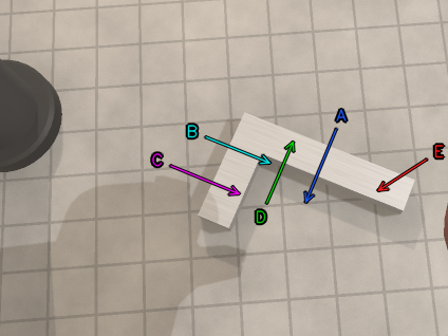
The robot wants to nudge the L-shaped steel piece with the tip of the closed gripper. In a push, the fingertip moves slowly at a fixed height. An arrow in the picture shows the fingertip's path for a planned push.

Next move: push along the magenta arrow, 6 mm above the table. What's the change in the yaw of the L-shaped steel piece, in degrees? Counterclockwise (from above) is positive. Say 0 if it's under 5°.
11
